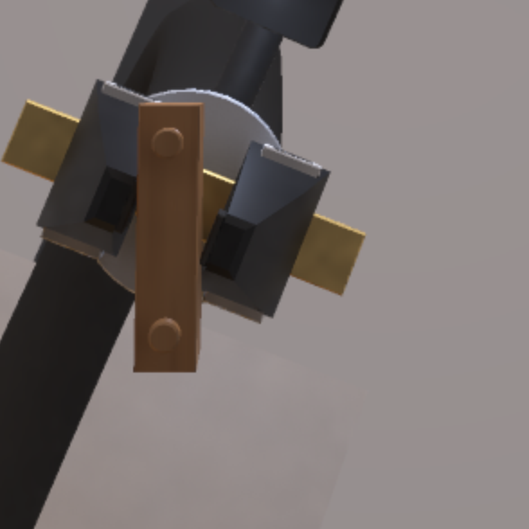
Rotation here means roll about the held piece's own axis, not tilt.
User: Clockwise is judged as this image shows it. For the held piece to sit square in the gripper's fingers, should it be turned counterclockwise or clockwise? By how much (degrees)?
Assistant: 21° clockwise
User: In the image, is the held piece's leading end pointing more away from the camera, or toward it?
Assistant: Toward
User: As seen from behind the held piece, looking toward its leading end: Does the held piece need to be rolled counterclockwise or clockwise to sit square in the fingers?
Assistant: Counterclockwise
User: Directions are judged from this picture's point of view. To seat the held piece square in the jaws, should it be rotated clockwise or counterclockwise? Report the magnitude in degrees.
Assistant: 21° clockwise
